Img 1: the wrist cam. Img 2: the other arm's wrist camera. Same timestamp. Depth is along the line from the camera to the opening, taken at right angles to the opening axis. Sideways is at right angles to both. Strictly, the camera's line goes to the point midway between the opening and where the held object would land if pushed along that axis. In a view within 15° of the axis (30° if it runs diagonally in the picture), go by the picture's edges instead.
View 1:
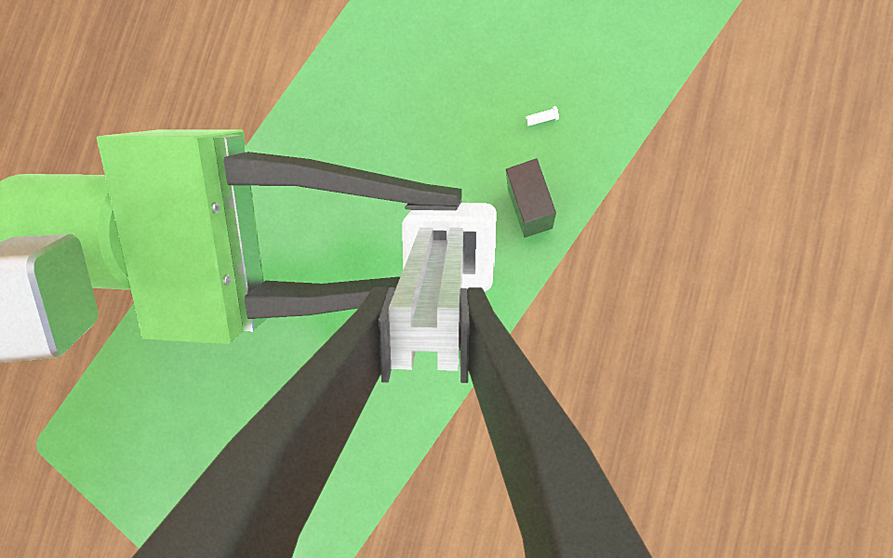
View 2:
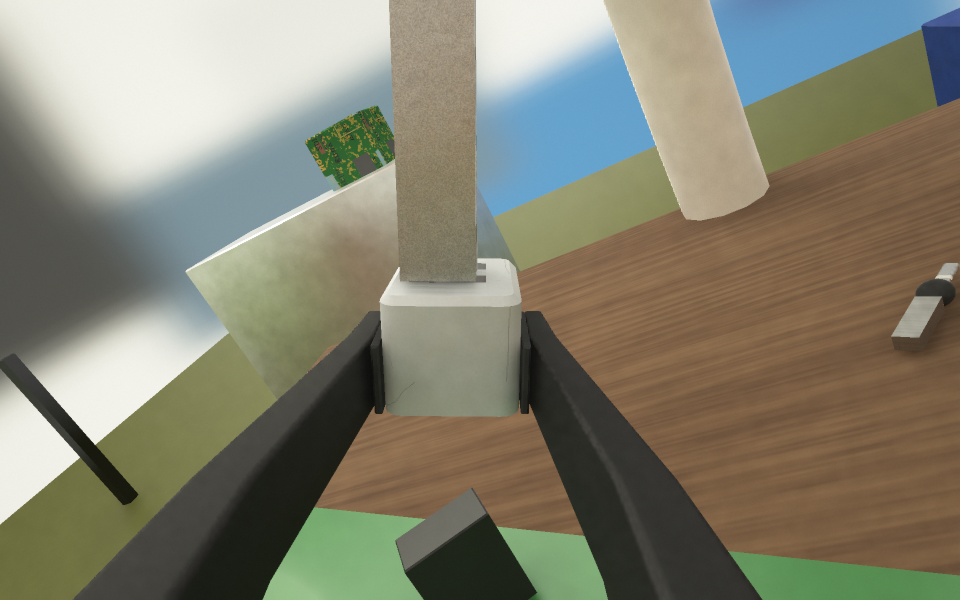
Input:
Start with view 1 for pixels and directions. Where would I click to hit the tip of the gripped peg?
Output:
[441, 248]
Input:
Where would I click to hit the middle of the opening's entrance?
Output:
[453, 252]
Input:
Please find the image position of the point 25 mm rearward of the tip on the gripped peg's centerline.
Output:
[437, 266]
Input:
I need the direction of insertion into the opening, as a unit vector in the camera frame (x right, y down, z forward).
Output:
[0.12, -0.33, 0.94]
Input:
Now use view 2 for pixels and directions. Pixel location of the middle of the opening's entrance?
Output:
[449, 272]
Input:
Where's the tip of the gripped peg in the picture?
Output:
[440, 274]
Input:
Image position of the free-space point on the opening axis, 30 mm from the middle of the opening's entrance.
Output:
[447, 153]
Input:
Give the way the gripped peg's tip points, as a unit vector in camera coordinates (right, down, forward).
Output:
[0.00, 0.97, 0.24]
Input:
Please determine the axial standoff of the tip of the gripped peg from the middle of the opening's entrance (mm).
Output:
0.8 mm
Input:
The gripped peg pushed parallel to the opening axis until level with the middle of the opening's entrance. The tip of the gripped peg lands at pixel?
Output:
[441, 277]
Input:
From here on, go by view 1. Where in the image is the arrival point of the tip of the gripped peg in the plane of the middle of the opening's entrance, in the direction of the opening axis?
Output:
[441, 247]
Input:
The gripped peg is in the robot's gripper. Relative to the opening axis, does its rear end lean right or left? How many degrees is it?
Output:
right, 3.8°
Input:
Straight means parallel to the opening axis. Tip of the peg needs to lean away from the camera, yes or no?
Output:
No
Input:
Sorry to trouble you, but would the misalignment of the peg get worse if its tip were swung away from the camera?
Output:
Yes
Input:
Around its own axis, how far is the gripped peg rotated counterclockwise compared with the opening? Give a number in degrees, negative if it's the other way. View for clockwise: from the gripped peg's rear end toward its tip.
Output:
0.0
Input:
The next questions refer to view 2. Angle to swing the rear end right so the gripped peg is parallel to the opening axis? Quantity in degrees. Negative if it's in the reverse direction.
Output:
0.1
